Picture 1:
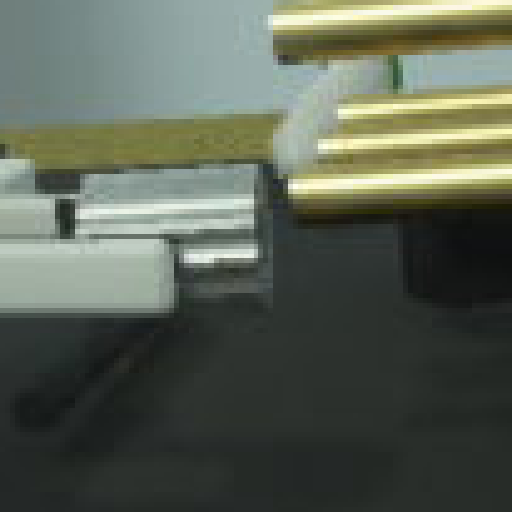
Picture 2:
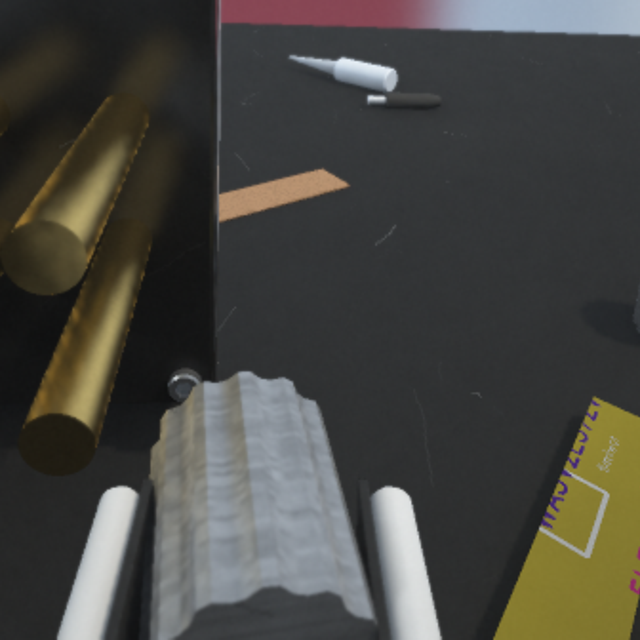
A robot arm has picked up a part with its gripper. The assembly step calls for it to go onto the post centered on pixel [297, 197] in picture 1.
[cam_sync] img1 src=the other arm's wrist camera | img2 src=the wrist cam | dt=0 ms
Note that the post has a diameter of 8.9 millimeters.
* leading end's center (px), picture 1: (263, 237)
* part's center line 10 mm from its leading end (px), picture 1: (189, 242)
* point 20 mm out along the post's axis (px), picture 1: (164, 205)
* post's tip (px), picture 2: (57, 445)
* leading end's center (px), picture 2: (240, 447)
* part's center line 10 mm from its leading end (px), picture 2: (248, 528)
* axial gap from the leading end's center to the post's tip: 0.10 cm
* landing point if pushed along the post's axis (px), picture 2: (240, 439)
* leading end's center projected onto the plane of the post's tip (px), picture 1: (270, 237)
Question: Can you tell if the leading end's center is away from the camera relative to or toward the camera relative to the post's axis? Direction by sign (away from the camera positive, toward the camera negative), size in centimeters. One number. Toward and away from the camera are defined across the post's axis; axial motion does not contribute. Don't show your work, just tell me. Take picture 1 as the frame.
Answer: -2.06
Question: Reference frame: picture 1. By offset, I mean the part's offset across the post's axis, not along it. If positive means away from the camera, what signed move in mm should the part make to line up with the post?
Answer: +20.6 mm
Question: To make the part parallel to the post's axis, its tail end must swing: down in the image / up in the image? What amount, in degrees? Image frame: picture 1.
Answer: 0°
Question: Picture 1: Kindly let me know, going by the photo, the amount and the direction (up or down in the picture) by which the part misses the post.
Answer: Down, 5.3 mm
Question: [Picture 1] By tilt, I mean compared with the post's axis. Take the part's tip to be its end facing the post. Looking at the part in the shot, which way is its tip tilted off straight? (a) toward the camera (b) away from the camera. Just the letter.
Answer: b
